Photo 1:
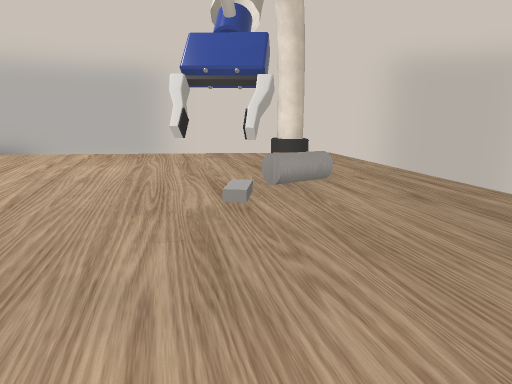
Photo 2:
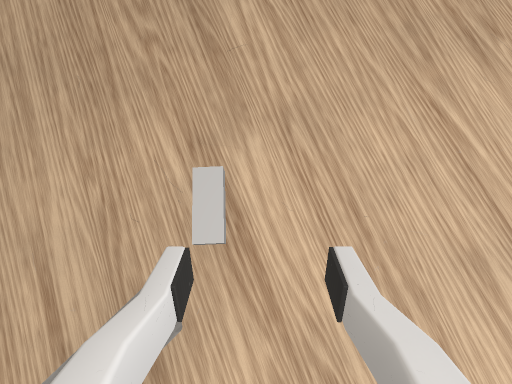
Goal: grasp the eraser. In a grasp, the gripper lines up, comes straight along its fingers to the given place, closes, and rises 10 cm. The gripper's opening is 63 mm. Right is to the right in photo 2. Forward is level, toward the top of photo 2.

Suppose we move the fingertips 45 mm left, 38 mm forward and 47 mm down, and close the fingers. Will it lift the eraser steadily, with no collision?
Yes
